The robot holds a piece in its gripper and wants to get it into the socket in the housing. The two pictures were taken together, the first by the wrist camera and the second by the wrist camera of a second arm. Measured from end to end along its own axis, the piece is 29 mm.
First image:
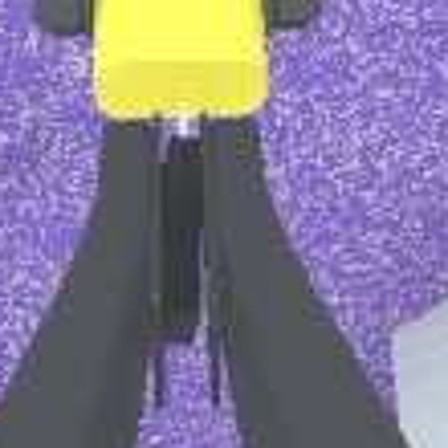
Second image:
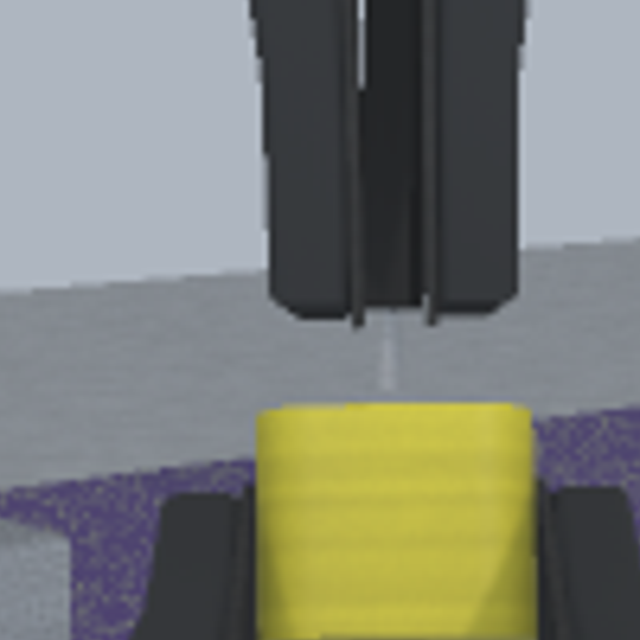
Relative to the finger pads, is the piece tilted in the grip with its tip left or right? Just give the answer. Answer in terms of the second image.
left
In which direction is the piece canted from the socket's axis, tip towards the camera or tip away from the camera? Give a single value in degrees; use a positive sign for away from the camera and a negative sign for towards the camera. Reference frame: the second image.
11
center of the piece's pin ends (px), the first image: [182, 111]
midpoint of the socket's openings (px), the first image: [188, 88]
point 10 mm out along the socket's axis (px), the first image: [191, 166]
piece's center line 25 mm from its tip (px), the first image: [180, 296]
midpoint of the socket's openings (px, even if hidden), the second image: [381, 420]
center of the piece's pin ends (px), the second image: [391, 391]
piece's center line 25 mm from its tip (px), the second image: [395, 36]
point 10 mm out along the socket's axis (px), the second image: [378, 281]
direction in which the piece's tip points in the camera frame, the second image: [-0.01, 1.00, 0.07]
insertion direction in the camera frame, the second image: [0.02, 0.99, -0.12]
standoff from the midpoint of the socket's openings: 2.3 mm
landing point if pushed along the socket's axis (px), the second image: [391, 423]
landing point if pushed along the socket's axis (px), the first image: [182, 93]
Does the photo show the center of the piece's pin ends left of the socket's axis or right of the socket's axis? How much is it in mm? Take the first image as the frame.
left, 0.7 mm
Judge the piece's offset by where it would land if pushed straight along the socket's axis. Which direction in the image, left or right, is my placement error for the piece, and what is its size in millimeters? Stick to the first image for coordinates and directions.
Left, 0.7 mm
